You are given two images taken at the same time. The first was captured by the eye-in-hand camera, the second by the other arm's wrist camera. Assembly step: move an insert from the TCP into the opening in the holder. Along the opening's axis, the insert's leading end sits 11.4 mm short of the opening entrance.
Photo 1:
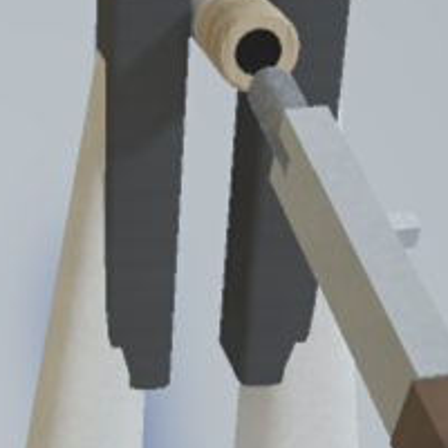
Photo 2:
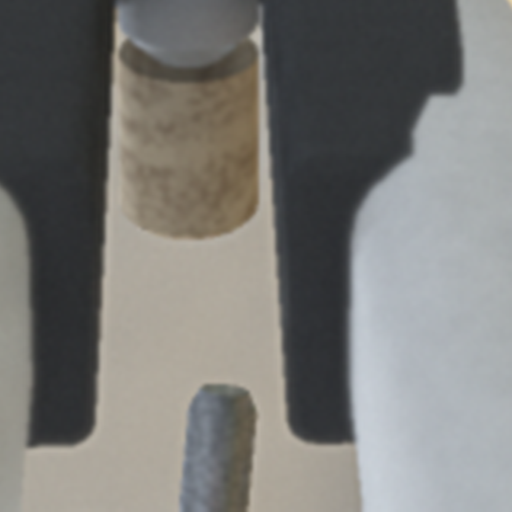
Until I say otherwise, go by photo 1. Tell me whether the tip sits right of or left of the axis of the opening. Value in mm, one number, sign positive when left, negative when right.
2

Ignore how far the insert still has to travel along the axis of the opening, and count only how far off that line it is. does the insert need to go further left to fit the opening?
no

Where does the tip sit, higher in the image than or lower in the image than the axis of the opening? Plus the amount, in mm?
0 mm

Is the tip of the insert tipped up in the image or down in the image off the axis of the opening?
Up

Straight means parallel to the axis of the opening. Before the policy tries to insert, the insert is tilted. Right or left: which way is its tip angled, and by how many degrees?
Left, 6 degrees
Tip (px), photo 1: (267, 81)
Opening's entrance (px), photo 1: (258, 52)
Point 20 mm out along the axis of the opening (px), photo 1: (316, 116)
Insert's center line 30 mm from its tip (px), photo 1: (395, 339)
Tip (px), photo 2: (224, 389)
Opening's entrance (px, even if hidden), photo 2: (189, 209)
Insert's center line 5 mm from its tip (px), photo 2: (216, 480)
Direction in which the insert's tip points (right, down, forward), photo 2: [0.09, -1.00, 0.02]
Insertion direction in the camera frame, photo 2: [0.00, -0.95, -0.32]
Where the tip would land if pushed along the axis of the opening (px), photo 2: (224, 205)
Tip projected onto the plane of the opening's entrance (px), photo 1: (237, 47)

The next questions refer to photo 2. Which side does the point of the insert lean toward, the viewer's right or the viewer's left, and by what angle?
The viewer's right, 6°

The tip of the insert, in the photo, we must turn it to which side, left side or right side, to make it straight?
left

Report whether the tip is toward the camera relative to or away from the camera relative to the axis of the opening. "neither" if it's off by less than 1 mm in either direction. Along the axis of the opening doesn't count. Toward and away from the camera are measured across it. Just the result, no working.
neither
